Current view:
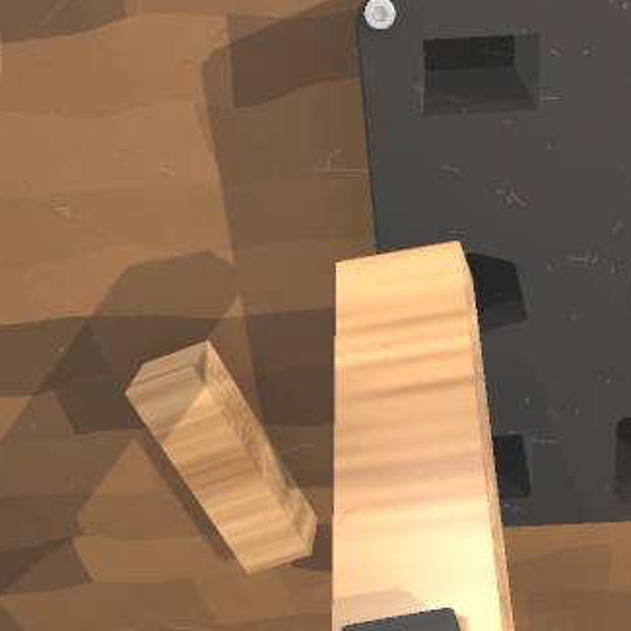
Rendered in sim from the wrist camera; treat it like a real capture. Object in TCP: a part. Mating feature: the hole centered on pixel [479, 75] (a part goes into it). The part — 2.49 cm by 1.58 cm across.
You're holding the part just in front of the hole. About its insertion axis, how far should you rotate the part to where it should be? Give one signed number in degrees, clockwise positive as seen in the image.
+10°

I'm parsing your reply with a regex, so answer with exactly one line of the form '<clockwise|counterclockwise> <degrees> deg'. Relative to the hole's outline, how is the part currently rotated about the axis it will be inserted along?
counterclockwise 10 deg

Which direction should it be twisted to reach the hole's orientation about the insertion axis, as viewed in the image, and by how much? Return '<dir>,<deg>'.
clockwise,10

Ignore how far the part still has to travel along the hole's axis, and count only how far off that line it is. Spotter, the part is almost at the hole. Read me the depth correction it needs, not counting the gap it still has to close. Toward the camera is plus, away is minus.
+35 mm

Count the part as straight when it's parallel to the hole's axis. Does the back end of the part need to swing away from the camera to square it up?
No

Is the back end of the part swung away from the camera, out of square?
Yes

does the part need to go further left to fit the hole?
no

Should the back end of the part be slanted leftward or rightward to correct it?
It should be slanted leftward.
